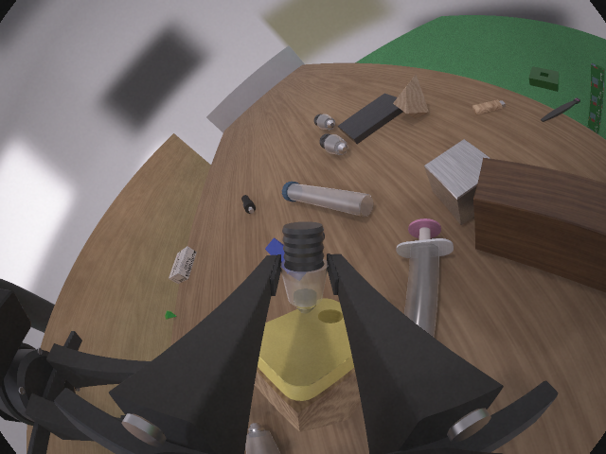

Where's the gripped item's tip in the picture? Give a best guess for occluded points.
(305, 310)
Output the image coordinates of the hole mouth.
(330, 316)
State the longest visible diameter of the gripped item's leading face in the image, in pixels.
10 px
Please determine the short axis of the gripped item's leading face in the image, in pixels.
5 px
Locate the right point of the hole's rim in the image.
(343, 315)
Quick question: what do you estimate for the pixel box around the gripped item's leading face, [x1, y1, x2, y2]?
[300, 308, 310, 313]
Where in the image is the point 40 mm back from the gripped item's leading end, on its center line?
(303, 244)
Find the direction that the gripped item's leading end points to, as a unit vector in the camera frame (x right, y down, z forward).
[0.03, 0.98, 0.20]
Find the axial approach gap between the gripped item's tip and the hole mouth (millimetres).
4.6 mm
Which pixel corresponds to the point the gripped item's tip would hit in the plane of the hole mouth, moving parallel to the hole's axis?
(305, 317)
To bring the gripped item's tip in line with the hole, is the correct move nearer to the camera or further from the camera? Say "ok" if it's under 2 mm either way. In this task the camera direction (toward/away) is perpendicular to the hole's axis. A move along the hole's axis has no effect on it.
ok
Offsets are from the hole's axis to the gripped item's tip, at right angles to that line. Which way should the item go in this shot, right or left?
It should go right.
